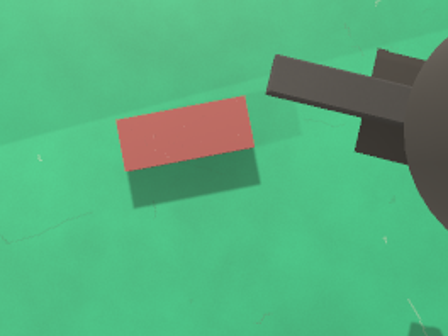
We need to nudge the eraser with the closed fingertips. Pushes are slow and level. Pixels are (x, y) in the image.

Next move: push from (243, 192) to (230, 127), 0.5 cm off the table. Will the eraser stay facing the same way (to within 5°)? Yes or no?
No
